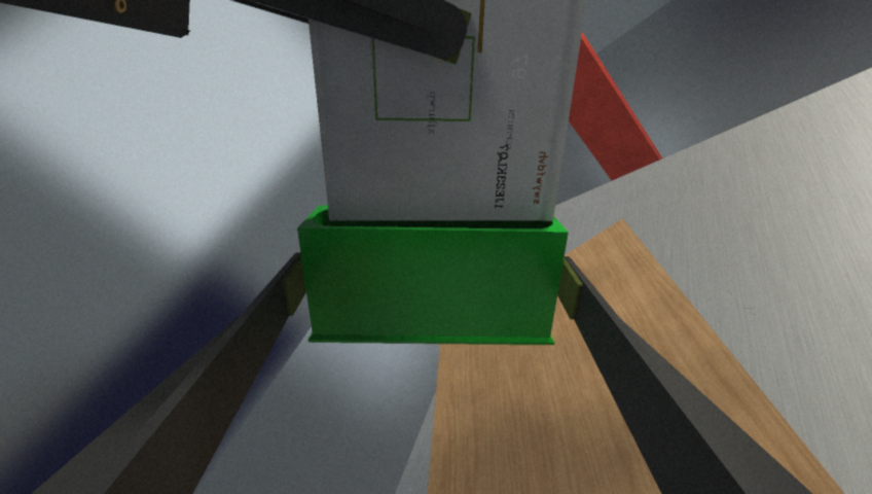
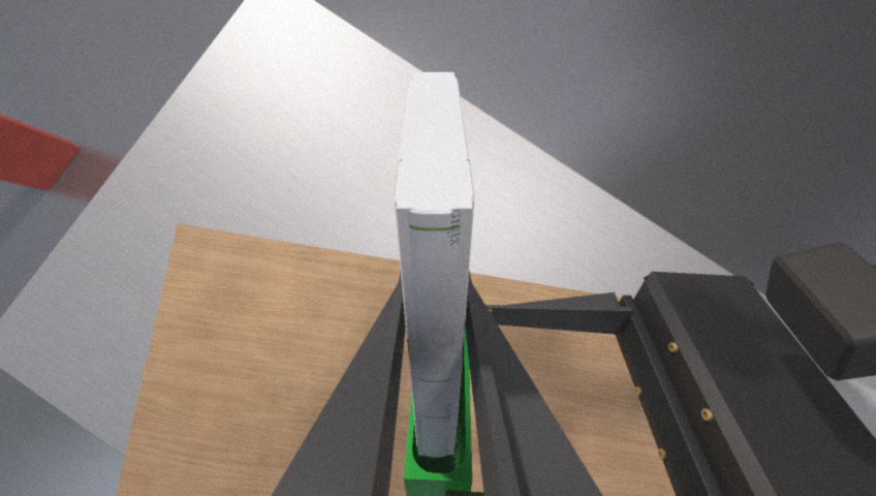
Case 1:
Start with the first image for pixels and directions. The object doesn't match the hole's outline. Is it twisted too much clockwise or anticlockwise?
anticlockwise
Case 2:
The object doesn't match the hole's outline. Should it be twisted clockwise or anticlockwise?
clockwise
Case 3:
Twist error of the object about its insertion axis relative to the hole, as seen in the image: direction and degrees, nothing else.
counterclockwise 2.8°
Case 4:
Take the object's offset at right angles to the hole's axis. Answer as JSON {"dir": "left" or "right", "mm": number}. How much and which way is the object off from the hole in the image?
{"dir": "right", "mm": 3}
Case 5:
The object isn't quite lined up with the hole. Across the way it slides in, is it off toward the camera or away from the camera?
away
